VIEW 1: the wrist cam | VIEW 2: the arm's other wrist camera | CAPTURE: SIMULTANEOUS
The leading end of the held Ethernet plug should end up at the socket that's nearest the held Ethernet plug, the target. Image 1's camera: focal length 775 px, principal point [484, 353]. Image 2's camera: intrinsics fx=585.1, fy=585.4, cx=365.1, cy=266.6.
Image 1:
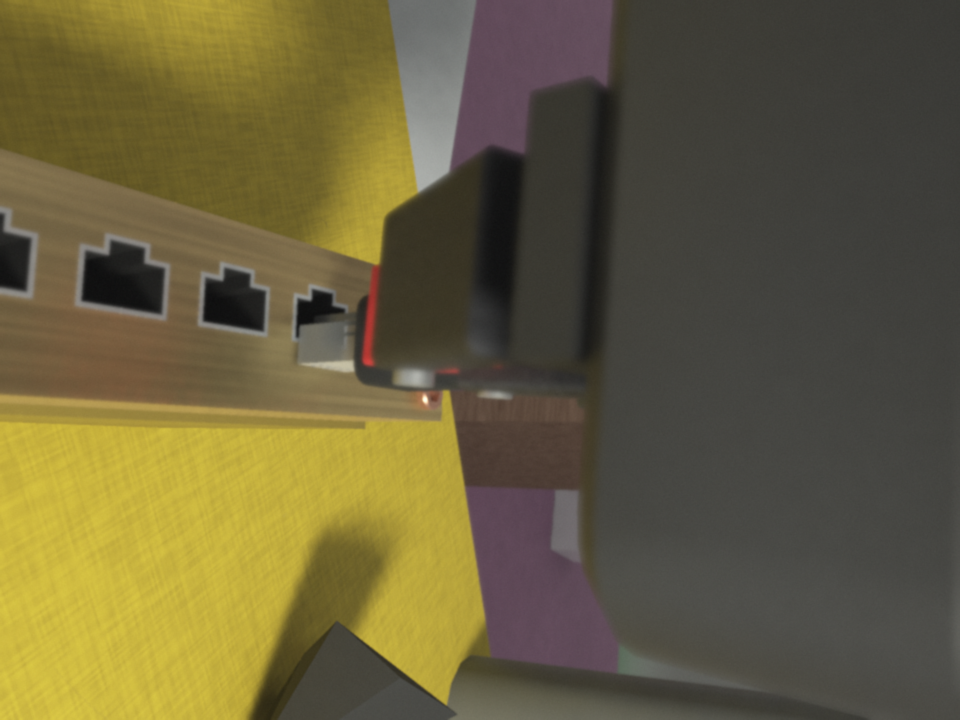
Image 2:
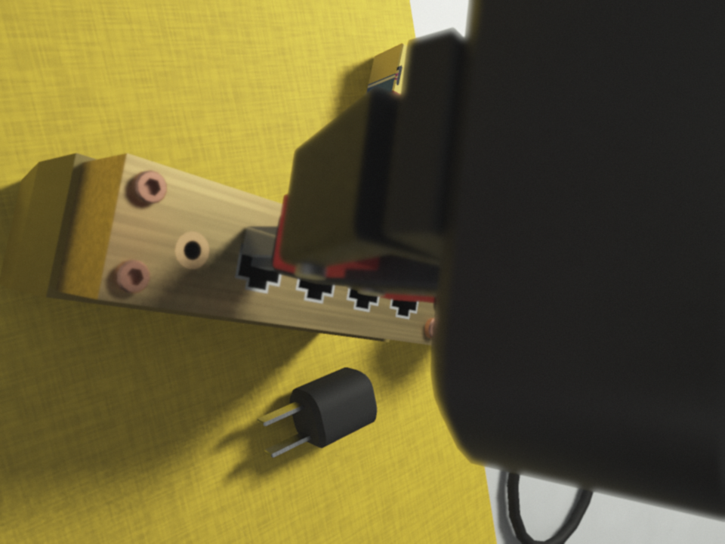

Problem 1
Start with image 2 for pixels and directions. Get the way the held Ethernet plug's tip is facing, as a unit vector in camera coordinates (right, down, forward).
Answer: [-0.72, -0.04, 0.69]
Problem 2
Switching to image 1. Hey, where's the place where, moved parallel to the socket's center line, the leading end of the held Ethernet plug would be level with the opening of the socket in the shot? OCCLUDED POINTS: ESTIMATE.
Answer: [321, 349]
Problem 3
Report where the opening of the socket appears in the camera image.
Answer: [321, 322]
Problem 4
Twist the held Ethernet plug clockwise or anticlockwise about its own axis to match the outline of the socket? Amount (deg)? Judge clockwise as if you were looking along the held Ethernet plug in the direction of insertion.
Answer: 2° anticlockwise
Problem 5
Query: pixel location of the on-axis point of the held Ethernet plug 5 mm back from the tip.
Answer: [343, 348]
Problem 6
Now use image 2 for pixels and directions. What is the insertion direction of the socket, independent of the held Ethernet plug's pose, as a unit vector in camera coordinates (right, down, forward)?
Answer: [-0.72, -0.04, 0.69]
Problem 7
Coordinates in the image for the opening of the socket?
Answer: [260, 265]
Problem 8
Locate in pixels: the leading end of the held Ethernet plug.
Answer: [263, 245]
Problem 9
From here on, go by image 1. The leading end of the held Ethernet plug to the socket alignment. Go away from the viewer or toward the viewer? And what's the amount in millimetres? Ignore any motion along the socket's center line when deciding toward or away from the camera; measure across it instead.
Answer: 1 mm away
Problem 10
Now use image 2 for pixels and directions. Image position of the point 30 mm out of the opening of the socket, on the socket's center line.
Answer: [347, 271]
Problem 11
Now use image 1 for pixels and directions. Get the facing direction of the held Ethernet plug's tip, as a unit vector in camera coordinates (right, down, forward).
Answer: [-0.84, 0.05, 0.54]
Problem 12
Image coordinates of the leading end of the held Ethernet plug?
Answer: [322, 349]
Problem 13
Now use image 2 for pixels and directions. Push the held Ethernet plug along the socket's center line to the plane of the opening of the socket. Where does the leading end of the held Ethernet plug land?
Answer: [262, 245]
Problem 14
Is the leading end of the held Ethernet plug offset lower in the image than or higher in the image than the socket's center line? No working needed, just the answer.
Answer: Higher
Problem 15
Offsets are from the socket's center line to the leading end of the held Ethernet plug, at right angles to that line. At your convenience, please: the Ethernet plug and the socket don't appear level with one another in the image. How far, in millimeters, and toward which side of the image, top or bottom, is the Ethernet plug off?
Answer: Toward the top, 5 mm
